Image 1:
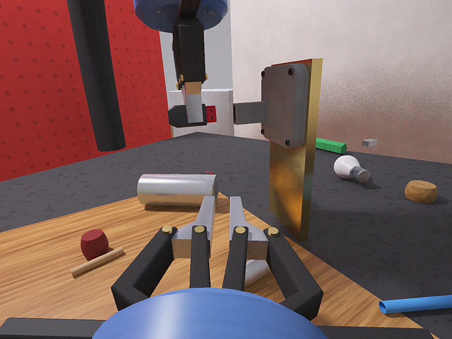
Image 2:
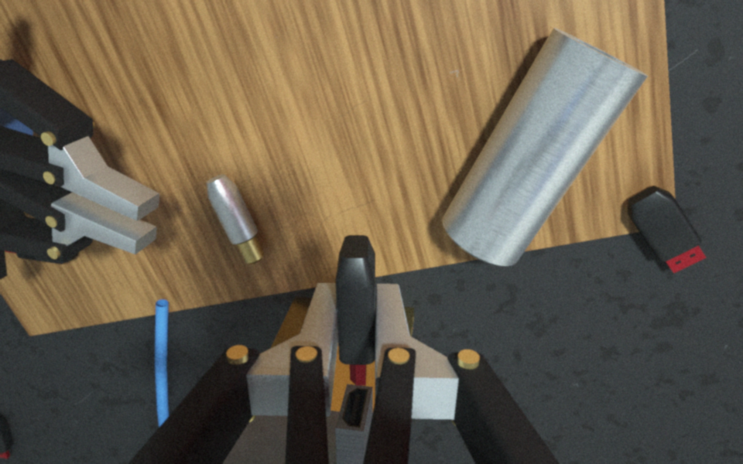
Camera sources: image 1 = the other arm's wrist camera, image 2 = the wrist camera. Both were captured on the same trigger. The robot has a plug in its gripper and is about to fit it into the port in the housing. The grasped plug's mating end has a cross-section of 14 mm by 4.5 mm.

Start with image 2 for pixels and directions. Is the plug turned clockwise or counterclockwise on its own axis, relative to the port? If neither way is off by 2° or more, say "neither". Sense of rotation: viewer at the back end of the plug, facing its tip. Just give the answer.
counterclockwise

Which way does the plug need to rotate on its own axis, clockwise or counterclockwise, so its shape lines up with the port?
clockwise

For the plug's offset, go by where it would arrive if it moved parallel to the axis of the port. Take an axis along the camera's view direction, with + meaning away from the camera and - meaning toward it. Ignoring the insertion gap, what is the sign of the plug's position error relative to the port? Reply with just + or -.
-

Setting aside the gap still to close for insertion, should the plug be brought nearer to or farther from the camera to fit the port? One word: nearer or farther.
farther

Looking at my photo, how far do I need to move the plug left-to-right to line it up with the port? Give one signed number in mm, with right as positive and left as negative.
-1.2 mm

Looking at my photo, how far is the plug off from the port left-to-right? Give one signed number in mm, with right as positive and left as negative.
+1.2 mm

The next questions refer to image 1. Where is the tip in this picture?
[215, 113]

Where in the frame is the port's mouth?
[234, 114]

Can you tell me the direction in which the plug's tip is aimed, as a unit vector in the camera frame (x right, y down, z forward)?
[0.96, -0.13, 0.25]

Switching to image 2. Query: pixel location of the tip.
[358, 368]

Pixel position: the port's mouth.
[354, 406]

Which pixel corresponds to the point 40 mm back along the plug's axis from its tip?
[355, 247]

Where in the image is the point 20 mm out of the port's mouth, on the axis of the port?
[354, 355]

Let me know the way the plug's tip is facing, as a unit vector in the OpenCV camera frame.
[0.01, 0.89, 0.46]

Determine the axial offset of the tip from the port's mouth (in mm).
16.7 mm

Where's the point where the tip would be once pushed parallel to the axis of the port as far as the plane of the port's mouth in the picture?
[359, 410]

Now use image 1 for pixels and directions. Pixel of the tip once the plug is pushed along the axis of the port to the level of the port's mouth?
[233, 112]
